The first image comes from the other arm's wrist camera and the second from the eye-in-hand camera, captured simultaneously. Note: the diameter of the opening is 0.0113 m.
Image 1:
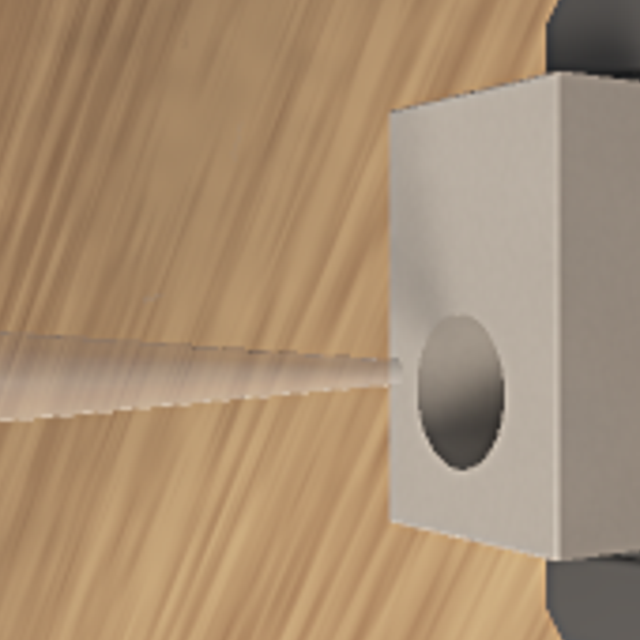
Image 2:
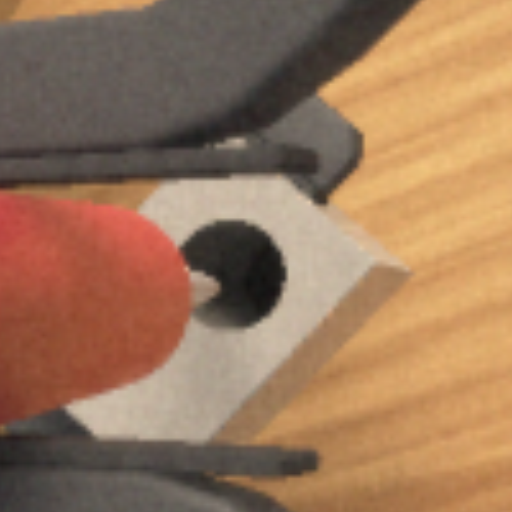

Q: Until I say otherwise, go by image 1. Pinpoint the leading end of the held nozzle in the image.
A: x=396, y=372

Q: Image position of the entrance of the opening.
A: x=458, y=391

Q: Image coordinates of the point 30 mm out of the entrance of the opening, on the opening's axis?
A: x=33, y=408

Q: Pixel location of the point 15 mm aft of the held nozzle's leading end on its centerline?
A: x=190, y=374

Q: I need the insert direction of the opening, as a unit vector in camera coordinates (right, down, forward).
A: [0.80, 0.00, 0.60]

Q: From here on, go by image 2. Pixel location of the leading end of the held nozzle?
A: x=211, y=287

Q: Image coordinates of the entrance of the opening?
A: x=228, y=275

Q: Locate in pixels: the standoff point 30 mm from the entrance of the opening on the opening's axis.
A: x=171, y=268

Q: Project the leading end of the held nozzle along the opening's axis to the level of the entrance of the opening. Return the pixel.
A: x=219, y=288

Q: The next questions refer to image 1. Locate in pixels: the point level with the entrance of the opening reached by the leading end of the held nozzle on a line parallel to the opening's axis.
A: x=457, y=370

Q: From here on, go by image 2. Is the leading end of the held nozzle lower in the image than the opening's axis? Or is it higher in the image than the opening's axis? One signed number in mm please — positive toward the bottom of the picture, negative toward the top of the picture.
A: 1.3

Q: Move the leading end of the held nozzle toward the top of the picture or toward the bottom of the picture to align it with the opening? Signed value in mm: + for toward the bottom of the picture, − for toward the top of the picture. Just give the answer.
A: -1.3

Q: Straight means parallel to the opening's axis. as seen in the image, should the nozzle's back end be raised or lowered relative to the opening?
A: it should be raised.

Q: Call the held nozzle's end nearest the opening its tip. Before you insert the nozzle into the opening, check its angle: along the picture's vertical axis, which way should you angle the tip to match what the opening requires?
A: Down

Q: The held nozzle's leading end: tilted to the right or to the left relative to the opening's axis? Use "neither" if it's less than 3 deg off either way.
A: neither

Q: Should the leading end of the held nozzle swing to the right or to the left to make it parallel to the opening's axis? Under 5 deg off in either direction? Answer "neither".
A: neither
